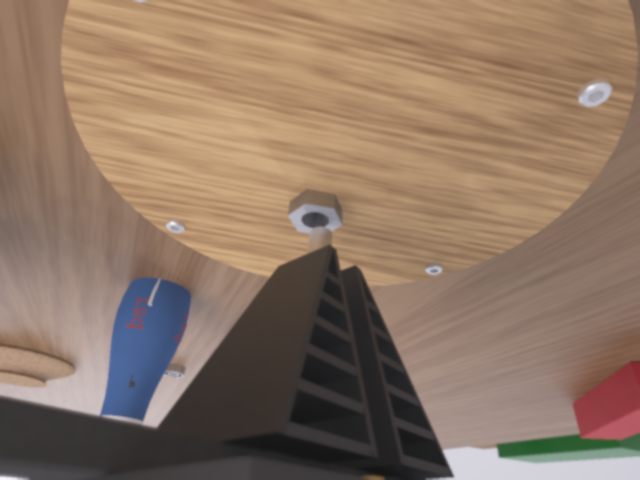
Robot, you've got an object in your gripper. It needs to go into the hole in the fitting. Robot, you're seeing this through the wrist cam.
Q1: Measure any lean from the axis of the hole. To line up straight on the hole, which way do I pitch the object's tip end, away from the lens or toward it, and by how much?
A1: Toward the lens, 6°
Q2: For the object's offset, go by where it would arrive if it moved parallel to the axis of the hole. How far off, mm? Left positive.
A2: -2.1 mm
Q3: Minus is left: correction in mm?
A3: -2.1 mm
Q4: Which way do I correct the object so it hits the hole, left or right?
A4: left
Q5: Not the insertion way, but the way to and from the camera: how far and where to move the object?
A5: 1.7 mm closer to the camera
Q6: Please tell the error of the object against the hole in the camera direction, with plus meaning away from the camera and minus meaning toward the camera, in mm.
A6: +1.7 mm
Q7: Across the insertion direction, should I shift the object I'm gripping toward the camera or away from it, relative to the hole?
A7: I should shift it toward the camera.
